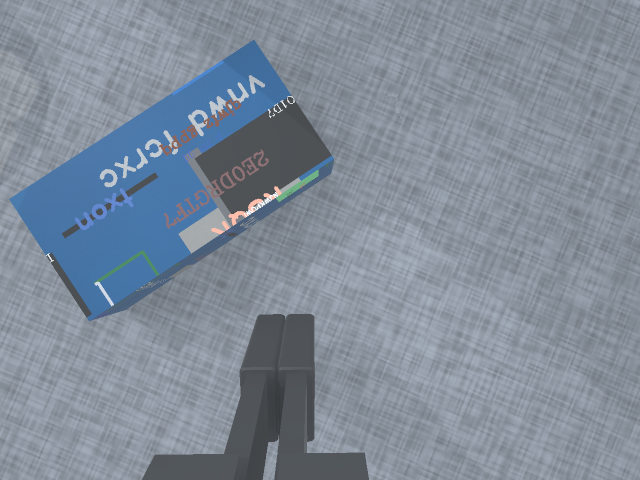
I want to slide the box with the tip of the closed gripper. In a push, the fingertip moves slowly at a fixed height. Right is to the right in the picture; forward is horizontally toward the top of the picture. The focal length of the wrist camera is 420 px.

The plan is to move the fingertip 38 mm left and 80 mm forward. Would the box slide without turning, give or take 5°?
No.

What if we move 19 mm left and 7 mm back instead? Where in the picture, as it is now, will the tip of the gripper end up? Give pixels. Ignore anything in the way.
(230, 365)

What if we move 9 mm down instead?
(288, 338)
